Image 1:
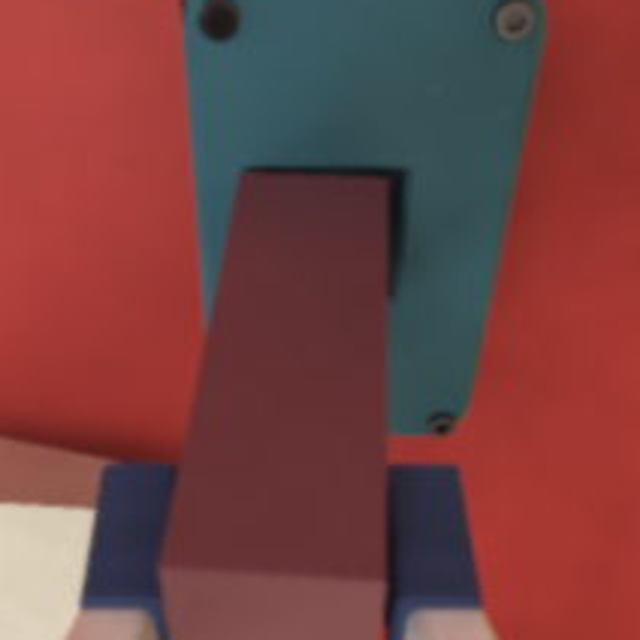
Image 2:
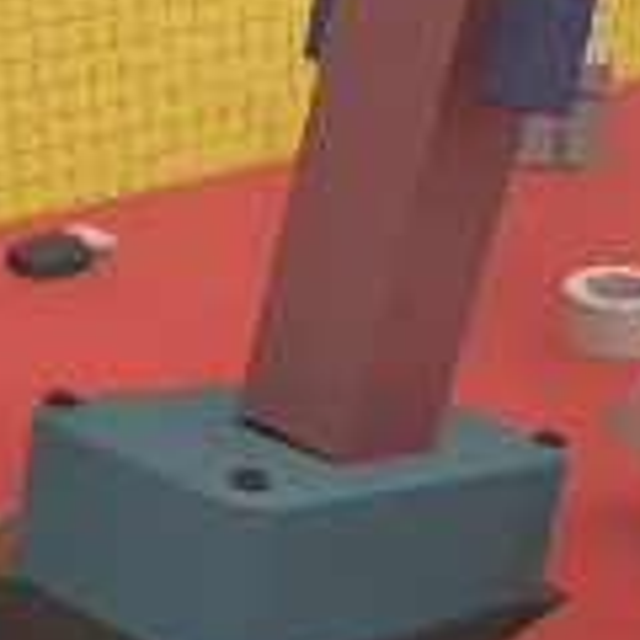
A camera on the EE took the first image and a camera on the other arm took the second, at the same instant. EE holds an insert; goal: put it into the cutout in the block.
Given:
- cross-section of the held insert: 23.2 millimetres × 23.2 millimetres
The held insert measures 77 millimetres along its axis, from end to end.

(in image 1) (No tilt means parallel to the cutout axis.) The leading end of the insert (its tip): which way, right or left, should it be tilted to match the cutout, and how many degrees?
Left, 4°

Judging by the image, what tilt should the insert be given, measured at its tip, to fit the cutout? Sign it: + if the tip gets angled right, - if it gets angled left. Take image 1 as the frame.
-4°

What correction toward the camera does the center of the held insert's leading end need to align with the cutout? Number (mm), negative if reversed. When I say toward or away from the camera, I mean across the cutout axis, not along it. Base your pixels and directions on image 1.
-1.1
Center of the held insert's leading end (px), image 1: [311, 238]
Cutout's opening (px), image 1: [325, 240]
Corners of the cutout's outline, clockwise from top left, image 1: [249, 172], [407, 172], [393, 300], [253, 300]
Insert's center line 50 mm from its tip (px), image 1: [290, 457]
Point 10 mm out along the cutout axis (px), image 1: [327, 275]
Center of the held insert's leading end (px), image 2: [335, 431]
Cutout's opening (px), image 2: [327, 432]
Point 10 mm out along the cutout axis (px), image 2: [338, 373]
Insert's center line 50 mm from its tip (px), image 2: [415, 126]
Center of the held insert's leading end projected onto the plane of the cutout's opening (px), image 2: [334, 437]
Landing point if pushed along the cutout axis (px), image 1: [311, 235]
